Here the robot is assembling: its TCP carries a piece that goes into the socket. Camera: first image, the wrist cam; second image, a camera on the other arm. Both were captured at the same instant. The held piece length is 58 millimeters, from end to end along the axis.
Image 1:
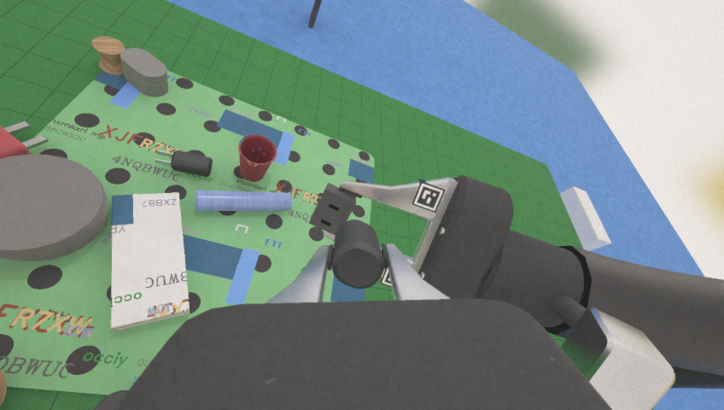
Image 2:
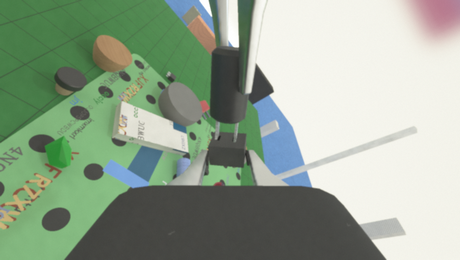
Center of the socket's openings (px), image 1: [329, 215]
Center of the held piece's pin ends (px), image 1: [354, 229]
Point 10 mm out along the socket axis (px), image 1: [328, 220]
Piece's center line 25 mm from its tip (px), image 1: [356, 242]
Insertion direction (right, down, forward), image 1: [-0.03, -0.32, 0.95]
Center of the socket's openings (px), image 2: [226, 138]
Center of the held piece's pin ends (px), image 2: [225, 139]
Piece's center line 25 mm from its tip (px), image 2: [228, 105]
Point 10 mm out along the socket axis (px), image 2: [226, 127]
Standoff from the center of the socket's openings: 11.0 mm
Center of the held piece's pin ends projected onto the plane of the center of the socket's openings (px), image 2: [226, 151]
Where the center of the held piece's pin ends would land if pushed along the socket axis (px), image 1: [354, 222]
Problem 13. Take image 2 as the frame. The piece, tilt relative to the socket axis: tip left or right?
Left
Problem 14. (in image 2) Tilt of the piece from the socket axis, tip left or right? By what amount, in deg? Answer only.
5° left
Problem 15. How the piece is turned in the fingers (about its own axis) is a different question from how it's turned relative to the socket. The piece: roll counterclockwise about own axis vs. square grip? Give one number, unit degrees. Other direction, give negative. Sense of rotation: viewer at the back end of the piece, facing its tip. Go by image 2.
-28
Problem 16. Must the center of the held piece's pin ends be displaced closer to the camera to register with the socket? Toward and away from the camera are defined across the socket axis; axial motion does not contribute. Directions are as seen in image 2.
No
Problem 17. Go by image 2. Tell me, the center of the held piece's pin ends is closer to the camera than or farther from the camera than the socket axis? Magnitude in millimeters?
18.0 mm closer
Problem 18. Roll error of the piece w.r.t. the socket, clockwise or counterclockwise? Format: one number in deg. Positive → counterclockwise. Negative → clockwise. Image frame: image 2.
0
